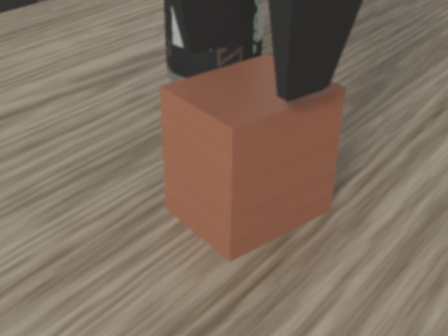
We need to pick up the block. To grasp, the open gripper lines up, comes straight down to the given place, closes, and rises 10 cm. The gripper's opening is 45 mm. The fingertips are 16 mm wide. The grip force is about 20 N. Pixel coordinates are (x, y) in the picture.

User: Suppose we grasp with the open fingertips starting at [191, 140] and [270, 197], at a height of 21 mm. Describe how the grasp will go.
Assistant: It's held firmly, and lifts cleanly.
